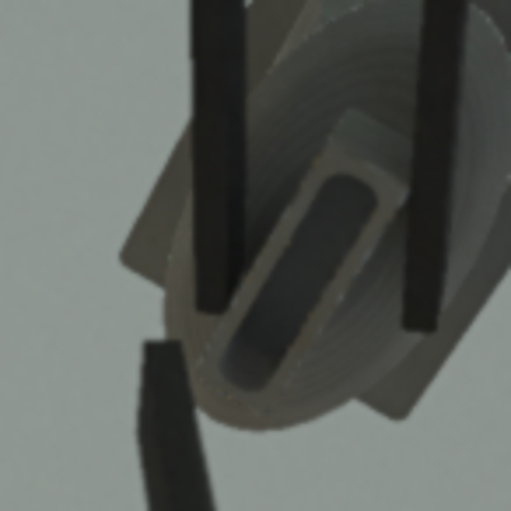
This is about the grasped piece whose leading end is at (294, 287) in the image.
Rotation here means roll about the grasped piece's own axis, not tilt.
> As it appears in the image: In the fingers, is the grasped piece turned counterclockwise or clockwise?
clockwise

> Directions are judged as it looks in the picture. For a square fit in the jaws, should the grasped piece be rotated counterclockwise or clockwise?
counterclockwise
